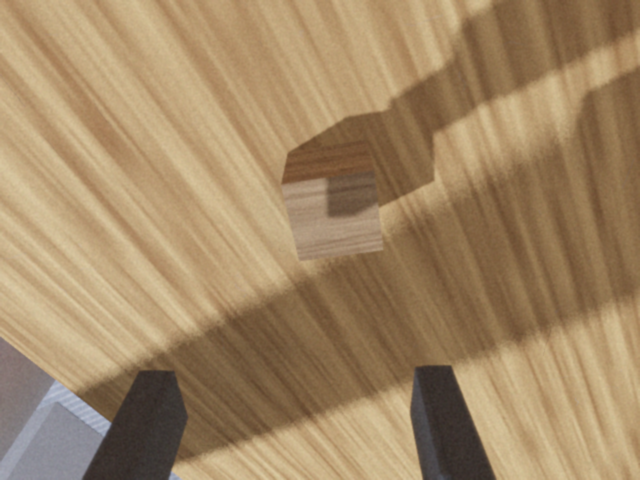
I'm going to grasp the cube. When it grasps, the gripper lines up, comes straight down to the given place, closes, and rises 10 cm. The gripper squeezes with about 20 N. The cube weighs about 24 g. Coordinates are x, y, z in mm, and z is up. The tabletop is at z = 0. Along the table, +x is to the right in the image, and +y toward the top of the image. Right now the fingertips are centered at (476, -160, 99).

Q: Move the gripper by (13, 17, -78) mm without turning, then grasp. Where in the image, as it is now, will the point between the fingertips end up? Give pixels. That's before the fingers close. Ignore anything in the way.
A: (338, 206)

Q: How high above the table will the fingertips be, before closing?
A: 21 mm

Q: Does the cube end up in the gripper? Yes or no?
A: Yes

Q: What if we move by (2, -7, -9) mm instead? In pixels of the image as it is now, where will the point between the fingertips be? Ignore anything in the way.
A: (305, 384)

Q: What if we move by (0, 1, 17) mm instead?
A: (292, 450)
